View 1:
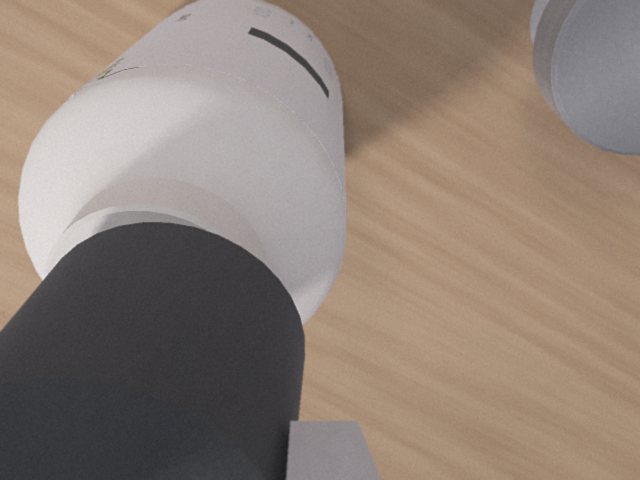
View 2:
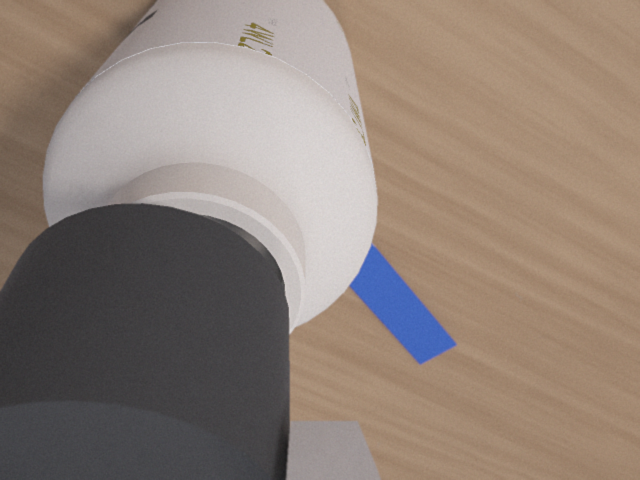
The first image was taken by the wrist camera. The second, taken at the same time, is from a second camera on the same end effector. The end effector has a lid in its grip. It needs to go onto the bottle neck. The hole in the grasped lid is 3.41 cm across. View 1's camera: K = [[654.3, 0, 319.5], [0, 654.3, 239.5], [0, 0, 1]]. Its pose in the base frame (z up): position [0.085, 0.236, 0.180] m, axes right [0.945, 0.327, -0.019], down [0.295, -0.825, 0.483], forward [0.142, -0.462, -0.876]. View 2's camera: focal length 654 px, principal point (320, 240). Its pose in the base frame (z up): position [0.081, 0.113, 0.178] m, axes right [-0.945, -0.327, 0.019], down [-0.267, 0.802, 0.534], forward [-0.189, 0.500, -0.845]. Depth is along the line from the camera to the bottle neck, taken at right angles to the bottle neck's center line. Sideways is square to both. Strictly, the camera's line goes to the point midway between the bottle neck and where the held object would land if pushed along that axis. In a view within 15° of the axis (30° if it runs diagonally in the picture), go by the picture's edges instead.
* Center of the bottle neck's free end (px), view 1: (152, 305)
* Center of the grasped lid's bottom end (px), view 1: (172, 341)
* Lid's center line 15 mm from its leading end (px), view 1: (142, 414)
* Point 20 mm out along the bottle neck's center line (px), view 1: (113, 398)
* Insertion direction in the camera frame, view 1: [0.02, -0.48, 0.88]
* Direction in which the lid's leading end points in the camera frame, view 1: [0.04, -0.45, 0.89]
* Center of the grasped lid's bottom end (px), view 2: (152, 319)
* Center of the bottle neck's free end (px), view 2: (193, 292)
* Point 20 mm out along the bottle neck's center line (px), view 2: (170, 391)
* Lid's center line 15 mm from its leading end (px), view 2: (131, 402)
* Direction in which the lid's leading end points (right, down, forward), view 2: [-0.04, -0.56, 0.82]
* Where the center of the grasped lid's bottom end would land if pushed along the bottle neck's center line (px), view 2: (162, 287)
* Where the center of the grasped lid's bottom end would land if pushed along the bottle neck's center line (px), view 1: (182, 311)
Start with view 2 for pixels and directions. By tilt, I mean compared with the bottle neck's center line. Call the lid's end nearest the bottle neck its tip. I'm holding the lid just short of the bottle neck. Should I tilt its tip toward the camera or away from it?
Away from the camera.
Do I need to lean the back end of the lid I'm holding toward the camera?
Yes.
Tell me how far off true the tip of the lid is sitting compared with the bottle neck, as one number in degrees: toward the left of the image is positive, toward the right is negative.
2°
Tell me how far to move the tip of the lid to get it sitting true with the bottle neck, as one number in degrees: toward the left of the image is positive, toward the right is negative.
-2°
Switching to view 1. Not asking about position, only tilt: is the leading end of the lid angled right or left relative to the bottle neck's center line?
Right
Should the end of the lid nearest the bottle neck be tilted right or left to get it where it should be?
left
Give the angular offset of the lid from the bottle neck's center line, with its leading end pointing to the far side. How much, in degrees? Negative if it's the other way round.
1
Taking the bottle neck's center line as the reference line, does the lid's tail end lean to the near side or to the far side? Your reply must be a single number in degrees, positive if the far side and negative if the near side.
-1
